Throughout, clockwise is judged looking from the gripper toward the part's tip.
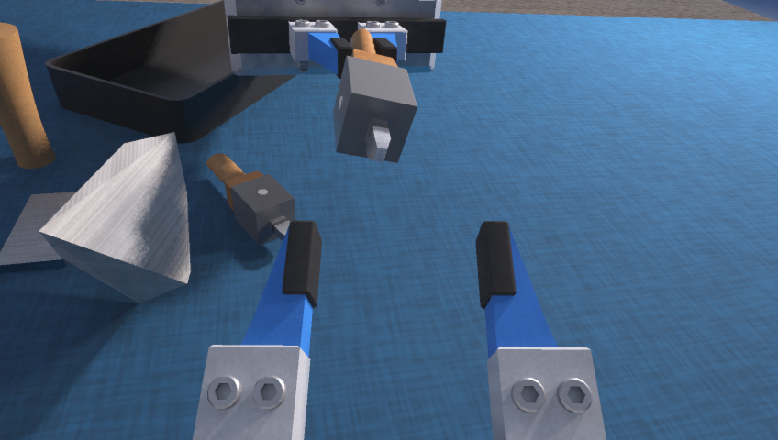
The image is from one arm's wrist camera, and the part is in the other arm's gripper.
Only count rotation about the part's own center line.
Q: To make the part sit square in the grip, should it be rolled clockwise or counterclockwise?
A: Clockwise
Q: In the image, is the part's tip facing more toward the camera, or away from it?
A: Toward
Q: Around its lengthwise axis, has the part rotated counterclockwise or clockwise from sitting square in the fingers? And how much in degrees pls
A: 10 degrees counterclockwise
